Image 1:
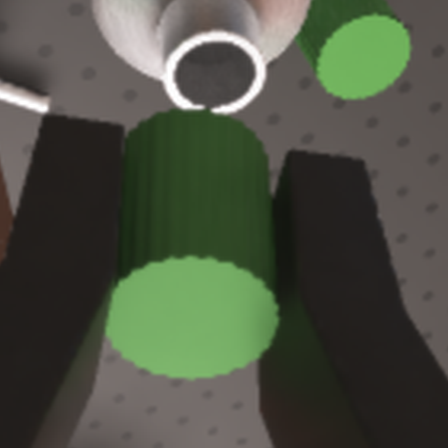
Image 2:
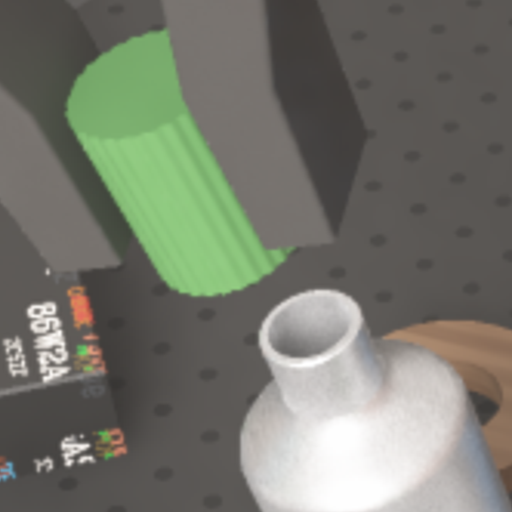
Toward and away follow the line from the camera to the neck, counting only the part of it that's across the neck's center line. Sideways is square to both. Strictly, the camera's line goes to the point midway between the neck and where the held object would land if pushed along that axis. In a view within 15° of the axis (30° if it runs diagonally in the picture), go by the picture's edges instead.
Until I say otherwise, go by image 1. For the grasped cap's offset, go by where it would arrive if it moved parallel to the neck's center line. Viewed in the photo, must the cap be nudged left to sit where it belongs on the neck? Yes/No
No
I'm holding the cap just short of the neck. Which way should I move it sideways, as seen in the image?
Right.
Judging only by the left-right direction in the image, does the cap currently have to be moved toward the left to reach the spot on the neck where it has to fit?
No
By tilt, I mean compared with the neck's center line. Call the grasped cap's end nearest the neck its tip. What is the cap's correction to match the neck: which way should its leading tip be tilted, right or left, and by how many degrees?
Left, 4 degrees
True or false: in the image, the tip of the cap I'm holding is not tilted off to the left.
True
